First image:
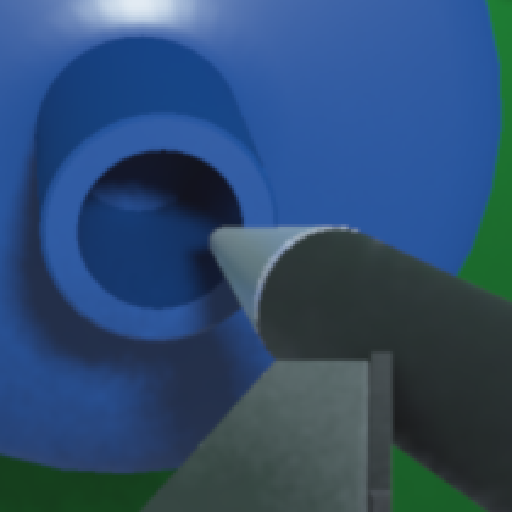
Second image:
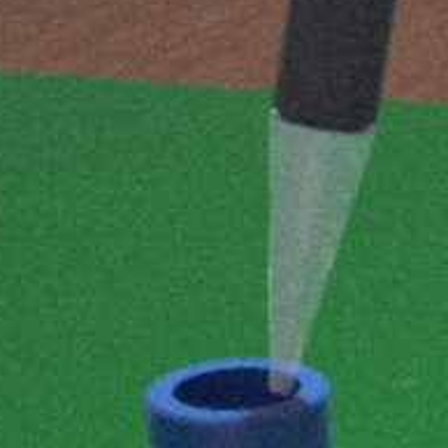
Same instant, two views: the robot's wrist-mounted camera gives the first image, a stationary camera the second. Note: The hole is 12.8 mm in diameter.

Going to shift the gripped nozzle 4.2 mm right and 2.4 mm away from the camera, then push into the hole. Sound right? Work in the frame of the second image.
Not yet. That move goes the wrong way. Swing the gripped nozzle's tail end 12 deg left and 4 deg towards the camera, pivoting on its tip. Shift the gripped nozzle 4.2 mm left and 2.4 mm away from the camera. Then push it straight in.
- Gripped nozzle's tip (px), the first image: [222, 241]
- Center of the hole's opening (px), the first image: [160, 229]
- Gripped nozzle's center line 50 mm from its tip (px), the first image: [449, 372]
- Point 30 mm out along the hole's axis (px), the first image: [191, 363]
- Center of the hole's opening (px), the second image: [236, 388]
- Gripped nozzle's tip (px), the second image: [279, 390]
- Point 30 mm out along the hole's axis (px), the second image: [220, 96]
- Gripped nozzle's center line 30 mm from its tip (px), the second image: [327, 94]
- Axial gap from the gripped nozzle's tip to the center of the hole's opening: 0.4 mm
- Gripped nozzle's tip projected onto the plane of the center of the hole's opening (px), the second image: [279, 394]
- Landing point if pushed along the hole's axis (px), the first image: [222, 240]
